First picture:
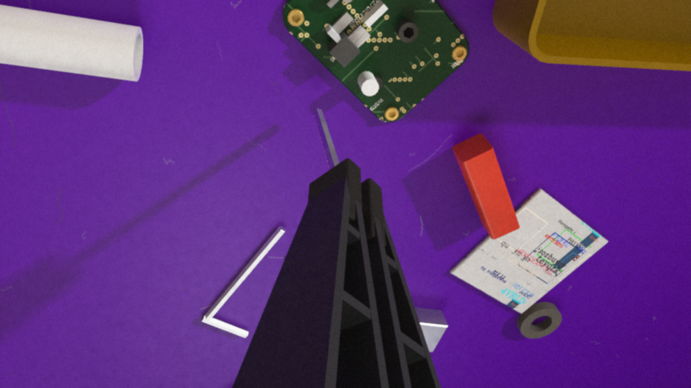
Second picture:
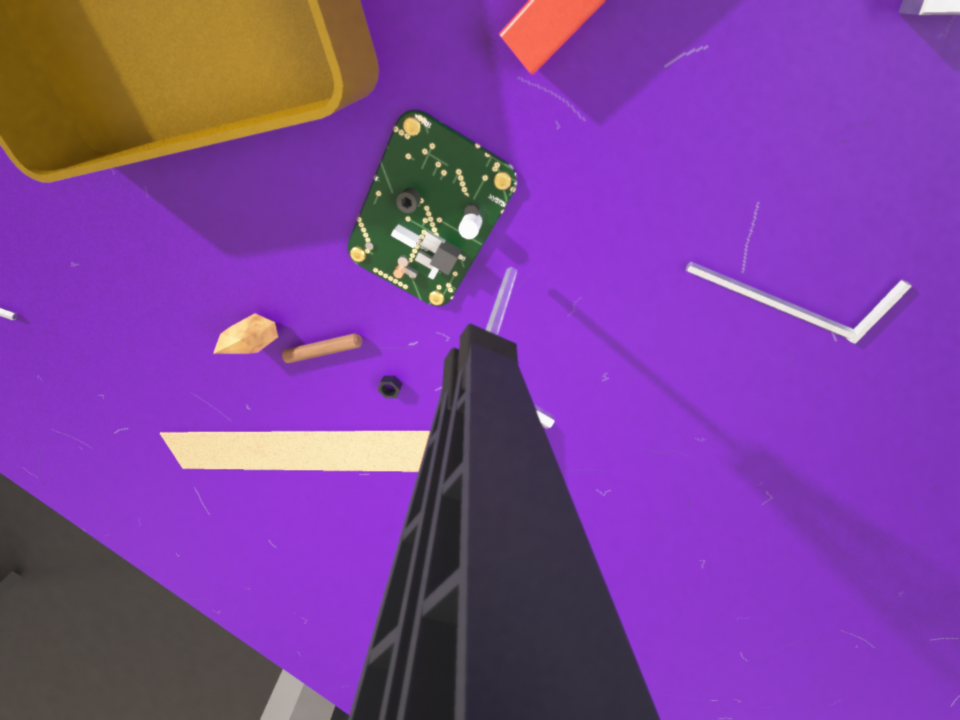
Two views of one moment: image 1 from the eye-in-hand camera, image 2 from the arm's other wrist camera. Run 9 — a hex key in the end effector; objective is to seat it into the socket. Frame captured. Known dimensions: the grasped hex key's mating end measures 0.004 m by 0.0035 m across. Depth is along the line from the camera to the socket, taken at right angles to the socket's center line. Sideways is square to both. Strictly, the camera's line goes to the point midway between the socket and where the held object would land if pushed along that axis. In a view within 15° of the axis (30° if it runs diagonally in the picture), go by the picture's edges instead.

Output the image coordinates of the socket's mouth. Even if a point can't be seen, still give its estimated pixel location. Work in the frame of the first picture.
(408, 32)
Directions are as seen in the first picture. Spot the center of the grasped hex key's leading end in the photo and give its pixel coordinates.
(317, 112)
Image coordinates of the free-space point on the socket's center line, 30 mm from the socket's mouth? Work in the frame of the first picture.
(432, 60)
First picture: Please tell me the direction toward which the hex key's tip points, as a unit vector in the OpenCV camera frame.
[-0.17, -0.54, 0.83]
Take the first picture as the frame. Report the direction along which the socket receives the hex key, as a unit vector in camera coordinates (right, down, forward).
[-0.15, -0.55, 0.82]
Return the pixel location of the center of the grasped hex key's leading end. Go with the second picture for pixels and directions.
(511, 271)
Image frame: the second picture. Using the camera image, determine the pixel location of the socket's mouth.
(406, 202)
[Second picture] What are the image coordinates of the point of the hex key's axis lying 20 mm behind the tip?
(503, 296)
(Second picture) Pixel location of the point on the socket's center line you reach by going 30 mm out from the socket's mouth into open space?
(379, 235)
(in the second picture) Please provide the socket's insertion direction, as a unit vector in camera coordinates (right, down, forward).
[0.17, -0.57, 0.80]
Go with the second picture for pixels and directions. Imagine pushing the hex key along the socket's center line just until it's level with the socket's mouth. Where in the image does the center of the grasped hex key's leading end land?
(512, 270)
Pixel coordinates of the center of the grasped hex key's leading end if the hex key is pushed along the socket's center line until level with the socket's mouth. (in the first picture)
(317, 111)
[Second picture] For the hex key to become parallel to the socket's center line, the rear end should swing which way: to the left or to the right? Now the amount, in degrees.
right, 1°
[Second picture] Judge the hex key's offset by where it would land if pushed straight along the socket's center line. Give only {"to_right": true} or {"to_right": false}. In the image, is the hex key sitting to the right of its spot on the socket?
{"to_right": true}
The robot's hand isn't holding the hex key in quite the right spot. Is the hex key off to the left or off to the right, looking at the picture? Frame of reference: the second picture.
It's off to the right.
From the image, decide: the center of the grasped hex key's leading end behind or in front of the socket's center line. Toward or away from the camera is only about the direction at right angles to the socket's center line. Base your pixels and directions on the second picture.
behind
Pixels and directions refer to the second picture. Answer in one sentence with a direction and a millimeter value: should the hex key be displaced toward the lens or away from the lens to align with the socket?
It should be displaced 3 mm toward the lens.
